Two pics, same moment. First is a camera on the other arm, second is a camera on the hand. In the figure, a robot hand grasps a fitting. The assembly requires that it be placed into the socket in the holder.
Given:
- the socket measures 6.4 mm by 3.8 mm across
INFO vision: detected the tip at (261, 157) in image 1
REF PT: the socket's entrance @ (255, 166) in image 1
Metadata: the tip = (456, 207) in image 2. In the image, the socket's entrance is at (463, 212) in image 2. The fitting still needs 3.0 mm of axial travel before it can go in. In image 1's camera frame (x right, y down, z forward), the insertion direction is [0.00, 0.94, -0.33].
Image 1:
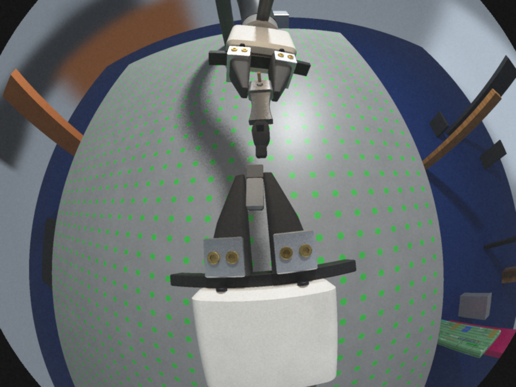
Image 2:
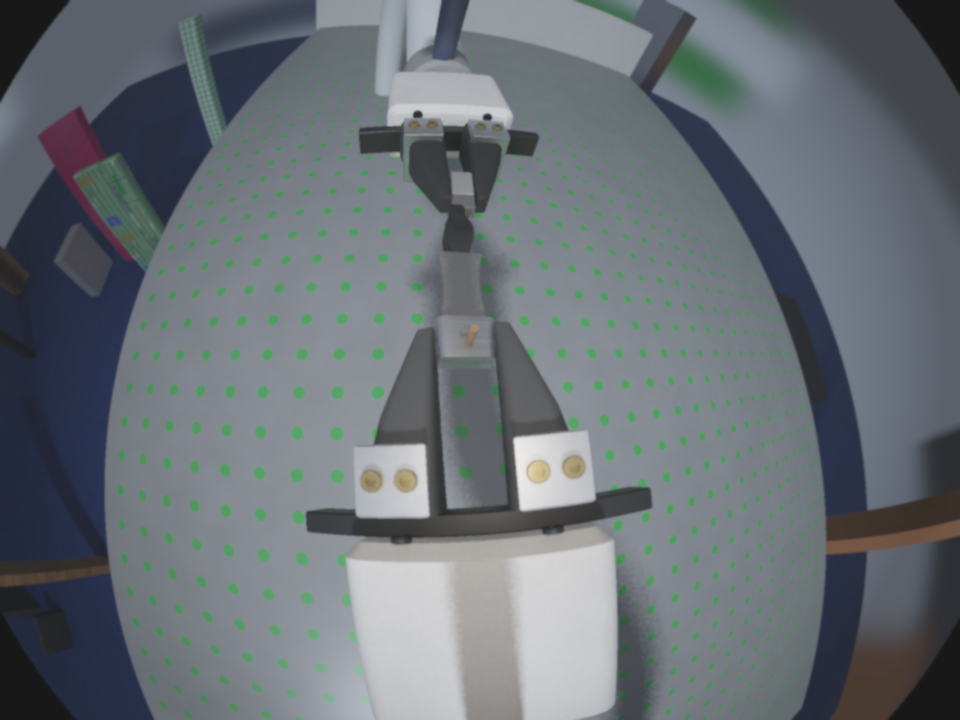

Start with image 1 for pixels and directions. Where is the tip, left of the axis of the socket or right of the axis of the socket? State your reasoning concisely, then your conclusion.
Tip at (261, 157), socket at (255, 166)
Gap along the axis ≈ 3.0 mm
Pushed straight in, it lands at (261, 161)
Its miss has a component of 6.1 px right
Scale that way ≈ 1.88 px/mm
Offset = 6.1 / 1.88 = 3.2 mm
So: right

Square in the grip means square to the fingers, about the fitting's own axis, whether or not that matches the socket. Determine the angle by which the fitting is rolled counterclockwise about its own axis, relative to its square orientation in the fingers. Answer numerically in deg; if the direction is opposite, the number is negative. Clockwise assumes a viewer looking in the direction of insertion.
-13

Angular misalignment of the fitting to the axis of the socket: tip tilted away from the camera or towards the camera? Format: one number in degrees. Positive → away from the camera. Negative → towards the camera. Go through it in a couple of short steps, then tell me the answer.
Tip at (261, 157)
50 mm back along its center line: (260, 94)
If it were straight, that would be at (260, 94)
The difference has a component of 0.0 px towards the camera
At about 1.08 px/mm, that's 0.0 / 1.08 = 0.0 mm
Its tail end leans asin(0.0 / 50) = 0° that way
So: 0

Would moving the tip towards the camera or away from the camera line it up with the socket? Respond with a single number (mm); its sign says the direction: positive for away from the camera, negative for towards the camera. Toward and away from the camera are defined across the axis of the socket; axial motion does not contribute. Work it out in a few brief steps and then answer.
Image 1: tip at (261, 157), socket at (255, 166)
Image 2: tip at (456, 207), socket at (463, 212)
Let g be the gap along the axis, d the offset away from image 1's camera, and s the offset to the right in image 1
s ≈ 3.3 mm
In image 1 it looks 5.2 mm out along the axis: 0.89 g - 0.46 d + 0.01 s = 5.2
In image 2 it looks -2.3 mm out along the axis: 0.69 g + 0.72 d - 0.1 s = -2.3
Solving: g = 2.9 mm, d = -5.6 mm
So: 5.6
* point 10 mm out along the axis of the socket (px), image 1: (255, 151)
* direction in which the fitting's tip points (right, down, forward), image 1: [0.00, 0.94, -0.33]
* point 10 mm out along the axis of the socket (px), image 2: (464, 230)
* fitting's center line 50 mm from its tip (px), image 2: (463, 326)
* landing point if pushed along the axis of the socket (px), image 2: (455, 201)
